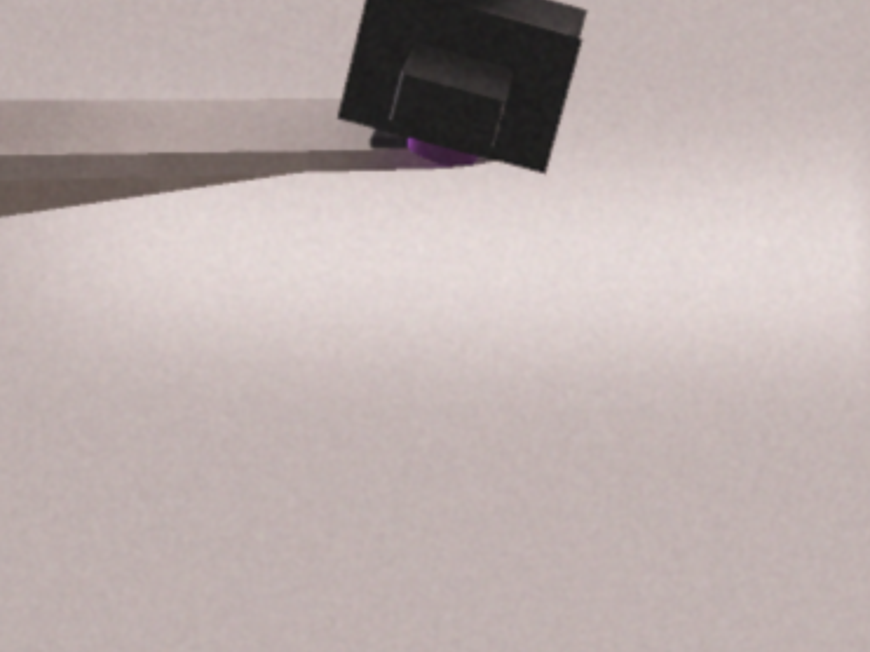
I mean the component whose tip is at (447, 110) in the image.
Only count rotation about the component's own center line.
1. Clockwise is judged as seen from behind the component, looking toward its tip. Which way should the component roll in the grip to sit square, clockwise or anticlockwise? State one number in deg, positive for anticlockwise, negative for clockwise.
-16

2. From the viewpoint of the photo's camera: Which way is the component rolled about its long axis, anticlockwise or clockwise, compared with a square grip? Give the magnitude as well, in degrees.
Clockwise, 16°

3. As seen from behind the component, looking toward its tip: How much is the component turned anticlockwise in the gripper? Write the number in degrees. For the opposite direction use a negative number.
16
